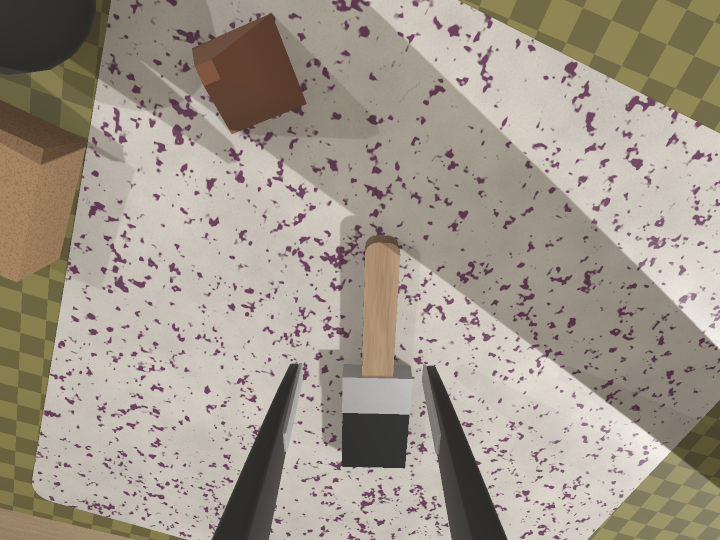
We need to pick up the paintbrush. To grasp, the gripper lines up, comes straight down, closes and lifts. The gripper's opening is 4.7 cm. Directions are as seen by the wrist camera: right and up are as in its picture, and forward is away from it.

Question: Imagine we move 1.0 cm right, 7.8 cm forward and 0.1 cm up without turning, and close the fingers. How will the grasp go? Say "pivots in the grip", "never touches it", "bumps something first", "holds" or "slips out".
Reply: holds

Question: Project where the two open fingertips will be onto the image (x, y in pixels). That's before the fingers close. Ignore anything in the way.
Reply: [337, 336] and [419, 338]

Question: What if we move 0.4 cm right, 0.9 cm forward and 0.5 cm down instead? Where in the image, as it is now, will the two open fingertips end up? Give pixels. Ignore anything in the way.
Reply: [316, 377] and [429, 379]

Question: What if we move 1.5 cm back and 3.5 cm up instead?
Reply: [297, 282] and [428, 284]
